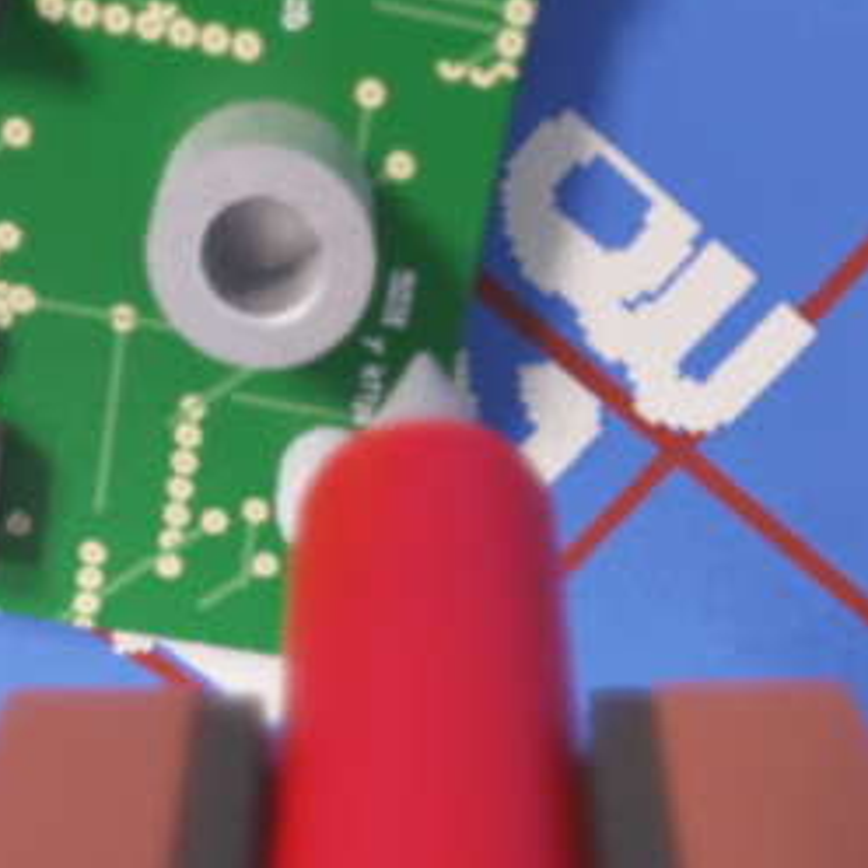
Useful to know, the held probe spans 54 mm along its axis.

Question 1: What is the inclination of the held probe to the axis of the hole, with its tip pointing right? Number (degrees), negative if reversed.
1.4
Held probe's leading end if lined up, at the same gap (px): [247, 371]

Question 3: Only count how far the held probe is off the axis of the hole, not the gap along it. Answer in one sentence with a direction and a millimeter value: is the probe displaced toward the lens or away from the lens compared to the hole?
It is displaced 0.8 mm toward the lens.

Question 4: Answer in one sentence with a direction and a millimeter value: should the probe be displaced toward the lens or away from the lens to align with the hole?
It should be displaced 0.8 mm away from the lens.

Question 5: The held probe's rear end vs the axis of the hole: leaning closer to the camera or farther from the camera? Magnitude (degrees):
Farther, 8.9 degrees
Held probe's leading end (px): [424, 359]
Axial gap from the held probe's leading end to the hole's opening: 19.3 mm

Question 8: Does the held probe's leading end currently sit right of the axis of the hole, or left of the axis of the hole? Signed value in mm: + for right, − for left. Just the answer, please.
9.2

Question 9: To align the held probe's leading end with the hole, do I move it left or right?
Left
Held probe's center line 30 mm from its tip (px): [428, 720]
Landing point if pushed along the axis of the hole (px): [413, 249]
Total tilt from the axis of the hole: 9.0 degrees
